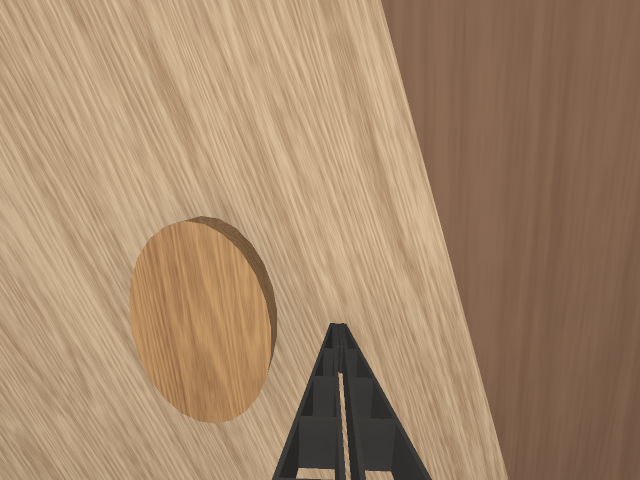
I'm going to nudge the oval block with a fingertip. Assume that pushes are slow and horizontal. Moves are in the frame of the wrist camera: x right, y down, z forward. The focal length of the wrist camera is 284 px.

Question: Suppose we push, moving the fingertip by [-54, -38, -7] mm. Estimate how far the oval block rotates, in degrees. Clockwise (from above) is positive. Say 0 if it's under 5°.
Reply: -18
